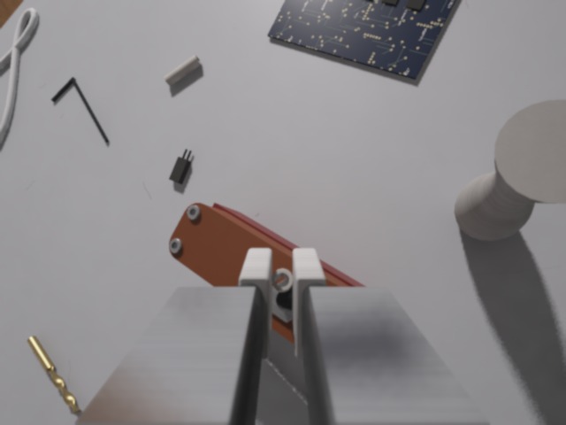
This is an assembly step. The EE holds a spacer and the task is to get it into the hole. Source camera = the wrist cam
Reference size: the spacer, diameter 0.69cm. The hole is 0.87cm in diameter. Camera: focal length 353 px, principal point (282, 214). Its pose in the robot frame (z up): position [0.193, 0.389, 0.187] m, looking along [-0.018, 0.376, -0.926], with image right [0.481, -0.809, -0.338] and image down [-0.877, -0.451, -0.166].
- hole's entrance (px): (286, 300)
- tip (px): (282, 283)
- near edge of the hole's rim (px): (296, 299)
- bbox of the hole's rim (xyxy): [276, 288, 296, 311]
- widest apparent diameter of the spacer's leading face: 18 px
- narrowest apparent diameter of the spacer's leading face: 18 px
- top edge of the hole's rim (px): (285, 288)
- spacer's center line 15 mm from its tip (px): (282, 281)
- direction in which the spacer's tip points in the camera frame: [0.00, 0.23, 0.97]
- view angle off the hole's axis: 19°
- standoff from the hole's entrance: 3 mm
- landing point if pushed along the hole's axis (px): (285, 283)

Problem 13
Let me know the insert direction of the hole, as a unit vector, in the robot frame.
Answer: [0.00, 0.00, -1.00]

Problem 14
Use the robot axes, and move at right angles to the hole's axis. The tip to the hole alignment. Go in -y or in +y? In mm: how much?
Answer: -y, 4 mm

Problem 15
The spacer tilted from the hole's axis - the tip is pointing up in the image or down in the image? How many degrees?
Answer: down, 1°

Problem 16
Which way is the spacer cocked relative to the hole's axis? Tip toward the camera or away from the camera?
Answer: away

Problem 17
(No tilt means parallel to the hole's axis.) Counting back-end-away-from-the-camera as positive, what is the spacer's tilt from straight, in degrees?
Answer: -20 degrees

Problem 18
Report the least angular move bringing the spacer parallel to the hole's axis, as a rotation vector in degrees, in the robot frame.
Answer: [-15, -13, 0]
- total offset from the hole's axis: 7 mm
